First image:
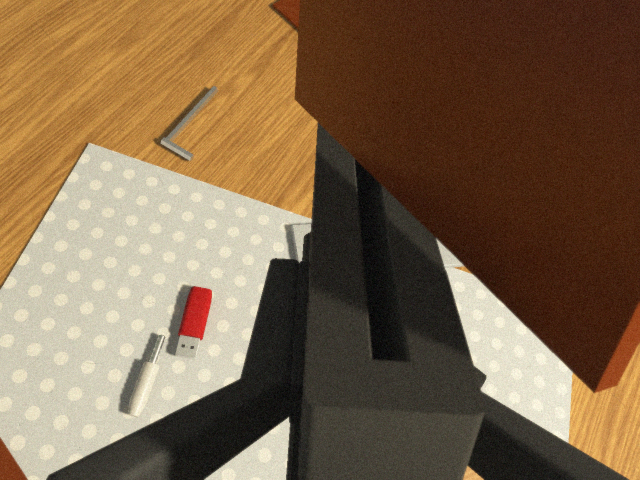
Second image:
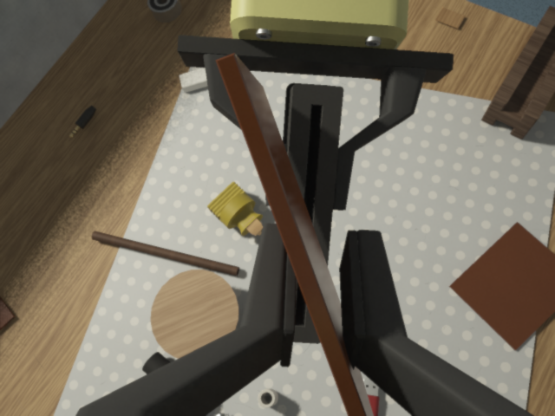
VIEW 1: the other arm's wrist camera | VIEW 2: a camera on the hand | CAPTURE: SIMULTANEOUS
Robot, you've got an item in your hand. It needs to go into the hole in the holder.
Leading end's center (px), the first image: (398, 193)
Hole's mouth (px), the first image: (368, 181)
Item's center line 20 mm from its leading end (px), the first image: (427, 28)
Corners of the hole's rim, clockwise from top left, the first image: (349, 99), (365, 100), (407, 359), (372, 357)
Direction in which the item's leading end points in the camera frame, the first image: [-0.08, 0.83, 0.55]
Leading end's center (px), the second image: (299, 199)
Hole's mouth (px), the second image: (307, 221)
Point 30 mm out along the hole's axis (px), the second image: (315, 249)
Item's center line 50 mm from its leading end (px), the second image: (306, 244)
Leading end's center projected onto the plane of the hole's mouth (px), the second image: (298, 198)
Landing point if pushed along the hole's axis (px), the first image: (396, 207)

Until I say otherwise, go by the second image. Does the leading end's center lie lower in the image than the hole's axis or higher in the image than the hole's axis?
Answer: Higher

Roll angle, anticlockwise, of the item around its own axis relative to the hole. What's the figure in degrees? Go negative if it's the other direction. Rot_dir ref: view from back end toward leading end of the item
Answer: 24

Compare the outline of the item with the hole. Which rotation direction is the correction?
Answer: Clockwise

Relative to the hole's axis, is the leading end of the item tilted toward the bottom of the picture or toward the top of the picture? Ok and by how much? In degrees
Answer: Down, 1 degree

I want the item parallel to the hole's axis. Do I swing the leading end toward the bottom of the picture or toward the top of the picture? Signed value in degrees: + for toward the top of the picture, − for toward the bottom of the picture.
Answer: 1

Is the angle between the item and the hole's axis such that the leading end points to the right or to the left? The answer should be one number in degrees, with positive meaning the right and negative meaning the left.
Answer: 1

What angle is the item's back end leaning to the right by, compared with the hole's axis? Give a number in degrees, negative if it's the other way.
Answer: -1

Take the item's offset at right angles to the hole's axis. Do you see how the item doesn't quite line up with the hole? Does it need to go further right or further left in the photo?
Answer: It needs to go further right.

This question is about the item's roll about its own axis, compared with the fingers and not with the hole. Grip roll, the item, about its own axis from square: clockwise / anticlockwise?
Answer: Anticlockwise

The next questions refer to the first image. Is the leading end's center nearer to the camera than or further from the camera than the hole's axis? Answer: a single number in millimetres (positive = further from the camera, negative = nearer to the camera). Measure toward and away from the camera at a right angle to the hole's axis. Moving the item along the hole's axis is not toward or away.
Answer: -6.3

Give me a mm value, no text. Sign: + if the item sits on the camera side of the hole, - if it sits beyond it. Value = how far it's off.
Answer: 6.3
